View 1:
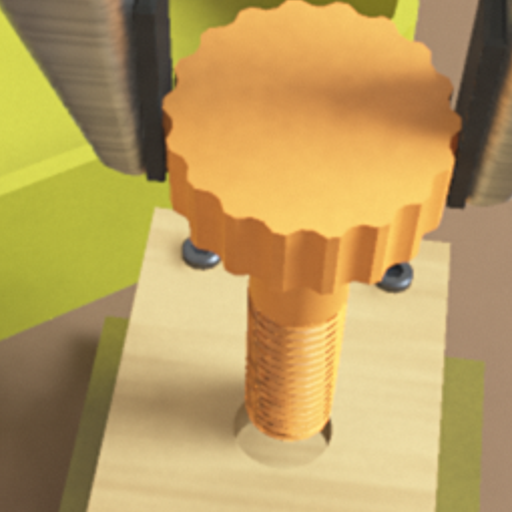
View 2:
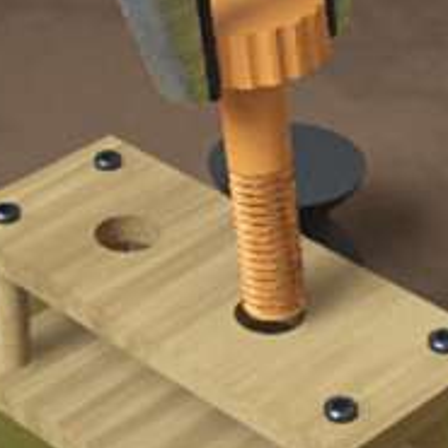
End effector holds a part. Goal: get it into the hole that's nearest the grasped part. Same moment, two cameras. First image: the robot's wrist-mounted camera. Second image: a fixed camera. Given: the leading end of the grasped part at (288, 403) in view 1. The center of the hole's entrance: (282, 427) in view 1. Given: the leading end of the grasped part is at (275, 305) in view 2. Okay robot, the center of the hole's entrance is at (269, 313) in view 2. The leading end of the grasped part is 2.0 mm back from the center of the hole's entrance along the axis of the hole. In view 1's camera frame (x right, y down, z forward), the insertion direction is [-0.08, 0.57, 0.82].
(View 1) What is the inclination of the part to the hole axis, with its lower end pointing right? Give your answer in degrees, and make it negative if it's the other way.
0.2

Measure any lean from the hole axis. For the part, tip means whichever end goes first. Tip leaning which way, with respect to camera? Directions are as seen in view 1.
Away from the camera.

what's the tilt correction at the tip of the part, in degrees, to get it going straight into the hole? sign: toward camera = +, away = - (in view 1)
+8.4°

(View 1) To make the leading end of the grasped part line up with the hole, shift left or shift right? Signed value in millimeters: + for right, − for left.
-0.3

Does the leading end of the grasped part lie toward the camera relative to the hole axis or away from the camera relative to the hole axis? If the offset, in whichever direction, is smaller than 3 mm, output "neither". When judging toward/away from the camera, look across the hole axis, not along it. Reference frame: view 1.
neither

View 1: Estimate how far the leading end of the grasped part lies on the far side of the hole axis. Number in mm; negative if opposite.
1.2
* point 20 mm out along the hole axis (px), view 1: (295, 282)
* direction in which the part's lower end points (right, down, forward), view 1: [-0.07, 0.45, 0.89]
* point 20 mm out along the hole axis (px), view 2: (271, 177)
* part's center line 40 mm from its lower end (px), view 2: (242, 7)
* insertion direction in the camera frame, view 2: [0.03, 0.87, 0.48]
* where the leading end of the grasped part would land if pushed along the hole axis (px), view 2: (275, 318)
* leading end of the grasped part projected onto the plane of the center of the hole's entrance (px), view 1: (287, 416)

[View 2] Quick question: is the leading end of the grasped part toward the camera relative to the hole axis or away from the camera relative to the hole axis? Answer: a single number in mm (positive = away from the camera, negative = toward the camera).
-1.0

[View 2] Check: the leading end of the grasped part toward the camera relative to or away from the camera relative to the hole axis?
toward

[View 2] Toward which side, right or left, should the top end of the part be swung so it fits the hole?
right

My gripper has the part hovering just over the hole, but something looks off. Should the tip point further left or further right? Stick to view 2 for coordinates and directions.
Further left.

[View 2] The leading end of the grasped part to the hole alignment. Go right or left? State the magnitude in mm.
left, 0.7 mm

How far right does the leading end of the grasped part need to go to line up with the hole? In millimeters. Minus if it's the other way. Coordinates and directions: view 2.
-0.7
